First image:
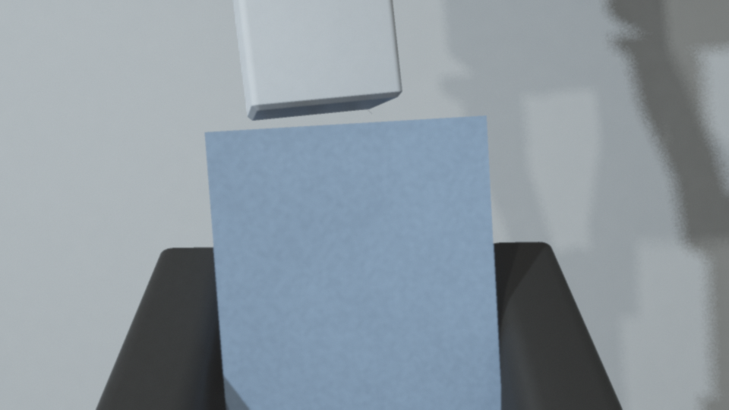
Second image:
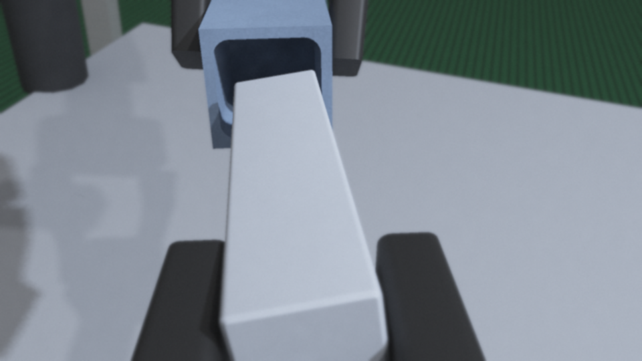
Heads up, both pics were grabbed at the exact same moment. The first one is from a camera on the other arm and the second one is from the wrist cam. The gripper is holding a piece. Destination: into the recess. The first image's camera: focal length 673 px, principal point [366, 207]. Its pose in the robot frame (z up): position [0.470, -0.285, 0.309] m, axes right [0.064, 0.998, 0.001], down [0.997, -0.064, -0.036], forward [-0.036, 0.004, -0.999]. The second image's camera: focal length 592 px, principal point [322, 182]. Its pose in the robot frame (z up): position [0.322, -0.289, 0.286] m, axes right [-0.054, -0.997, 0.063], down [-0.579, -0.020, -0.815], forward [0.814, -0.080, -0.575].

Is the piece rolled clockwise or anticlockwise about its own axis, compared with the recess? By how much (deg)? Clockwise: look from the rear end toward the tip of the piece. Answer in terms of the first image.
anticlockwise, 7°
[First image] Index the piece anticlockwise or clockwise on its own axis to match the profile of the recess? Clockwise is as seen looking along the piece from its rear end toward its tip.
clockwise
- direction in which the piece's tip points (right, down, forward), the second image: [-0.11, -0.48, 0.87]
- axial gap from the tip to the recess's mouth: 3 mm
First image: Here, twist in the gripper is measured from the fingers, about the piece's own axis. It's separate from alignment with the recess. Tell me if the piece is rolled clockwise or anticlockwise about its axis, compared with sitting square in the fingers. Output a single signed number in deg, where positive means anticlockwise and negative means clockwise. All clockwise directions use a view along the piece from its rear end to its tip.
7
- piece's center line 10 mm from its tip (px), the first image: [311, 38]
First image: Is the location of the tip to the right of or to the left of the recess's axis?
left
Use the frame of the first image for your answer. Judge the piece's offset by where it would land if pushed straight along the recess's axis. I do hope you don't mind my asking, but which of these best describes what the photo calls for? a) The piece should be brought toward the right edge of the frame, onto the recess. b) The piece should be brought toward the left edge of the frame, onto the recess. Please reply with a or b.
a
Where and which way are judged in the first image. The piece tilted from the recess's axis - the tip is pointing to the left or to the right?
right
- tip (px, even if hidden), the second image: [281, 112]
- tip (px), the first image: [319, 109]
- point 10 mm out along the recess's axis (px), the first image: [336, 56]
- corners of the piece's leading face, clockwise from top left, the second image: [237, 84], [312, 71], [322, 139], [252, 151]
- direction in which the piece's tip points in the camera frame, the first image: [0.11, 0.99, 0.08]
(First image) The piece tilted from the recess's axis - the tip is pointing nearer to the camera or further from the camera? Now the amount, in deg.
further, 1°
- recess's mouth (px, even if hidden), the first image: [341, 131]
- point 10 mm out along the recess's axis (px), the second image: [268, 105]
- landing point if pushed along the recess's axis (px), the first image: [321, 134]
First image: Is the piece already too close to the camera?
No
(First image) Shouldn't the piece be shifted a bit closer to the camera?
Yes
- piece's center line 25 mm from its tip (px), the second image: [286, 157]
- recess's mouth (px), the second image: [269, 90]
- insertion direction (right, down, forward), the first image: [0.06, 1.00, 0.06]
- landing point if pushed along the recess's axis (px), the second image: [281, 107]
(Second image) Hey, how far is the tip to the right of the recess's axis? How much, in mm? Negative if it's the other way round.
3
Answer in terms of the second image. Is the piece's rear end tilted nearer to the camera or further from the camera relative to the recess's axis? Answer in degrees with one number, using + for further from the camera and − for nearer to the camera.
-1
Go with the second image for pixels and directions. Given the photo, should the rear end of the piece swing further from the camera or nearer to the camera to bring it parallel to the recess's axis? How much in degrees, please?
further, 1°
